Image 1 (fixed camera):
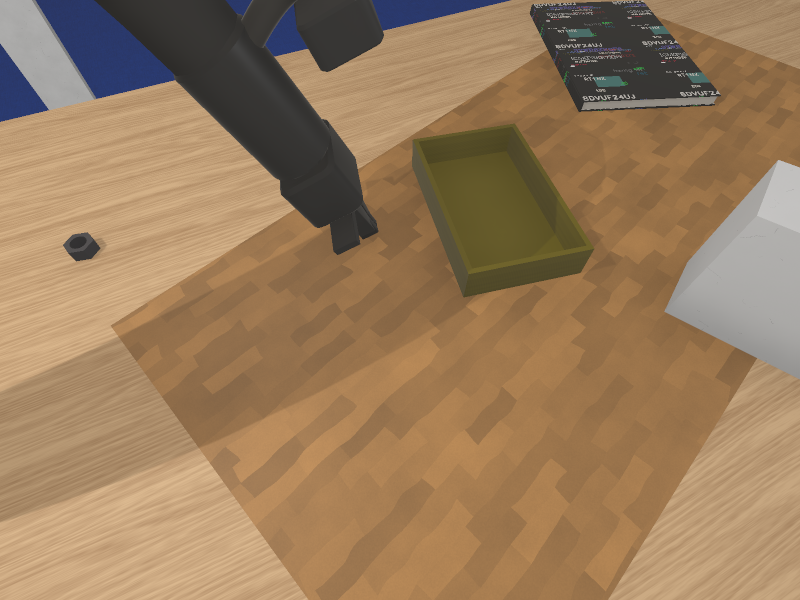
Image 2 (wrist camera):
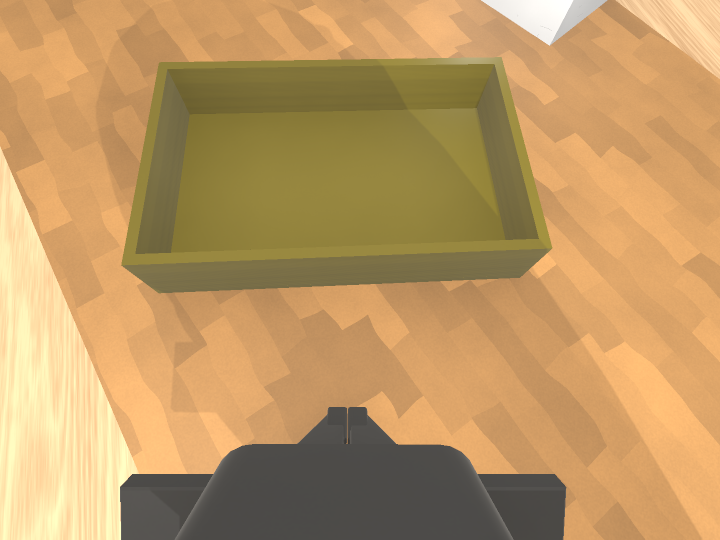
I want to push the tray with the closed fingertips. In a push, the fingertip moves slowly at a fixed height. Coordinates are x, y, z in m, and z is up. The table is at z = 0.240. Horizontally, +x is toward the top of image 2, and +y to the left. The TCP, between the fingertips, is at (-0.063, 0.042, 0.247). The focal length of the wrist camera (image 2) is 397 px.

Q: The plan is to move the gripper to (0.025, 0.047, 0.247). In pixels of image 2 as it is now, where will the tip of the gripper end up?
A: (337, 206)

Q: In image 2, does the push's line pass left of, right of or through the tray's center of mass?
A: Through it

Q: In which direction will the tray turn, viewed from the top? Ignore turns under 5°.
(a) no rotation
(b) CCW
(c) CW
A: a
